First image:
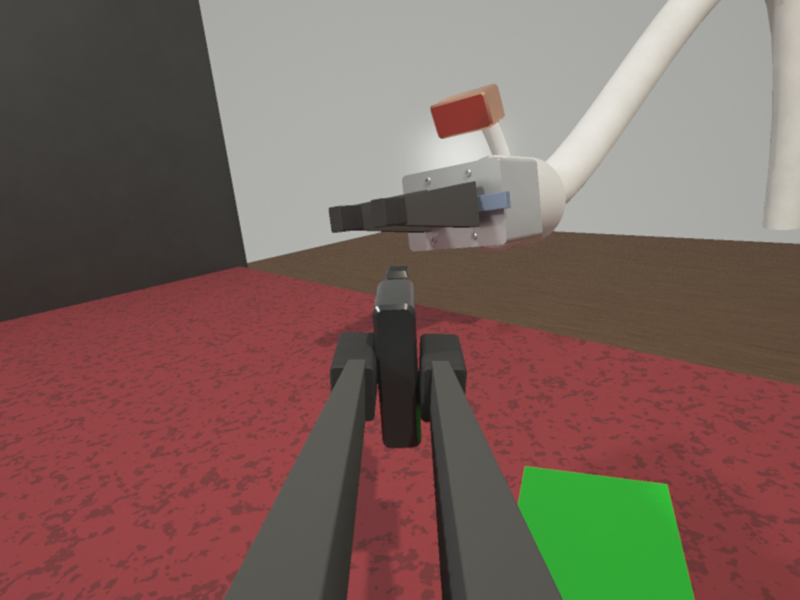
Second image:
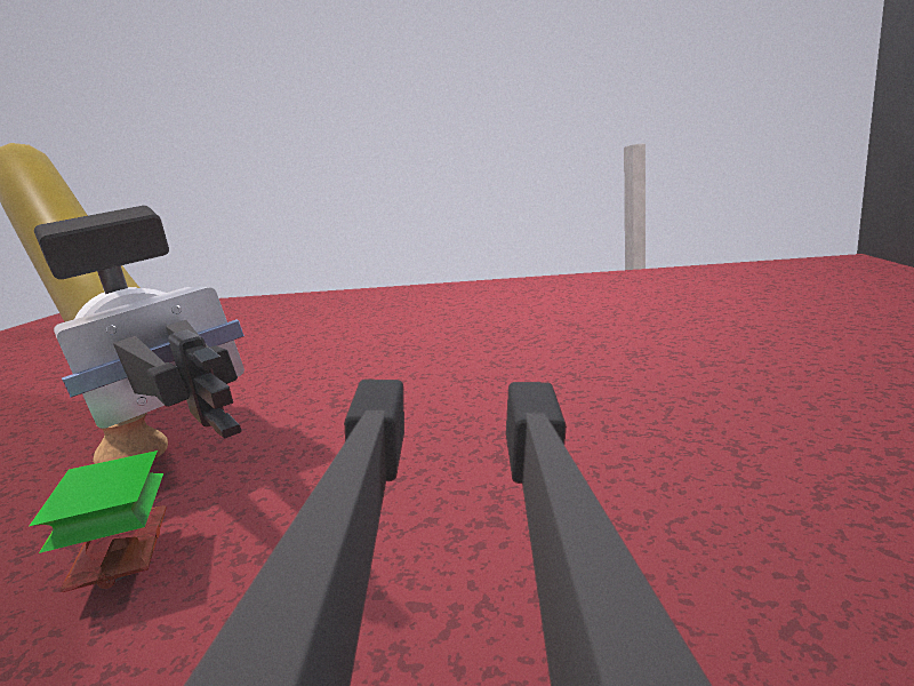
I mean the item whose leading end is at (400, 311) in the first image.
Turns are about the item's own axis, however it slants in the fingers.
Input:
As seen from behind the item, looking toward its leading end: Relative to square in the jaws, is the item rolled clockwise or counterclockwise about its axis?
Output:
counterclockwise
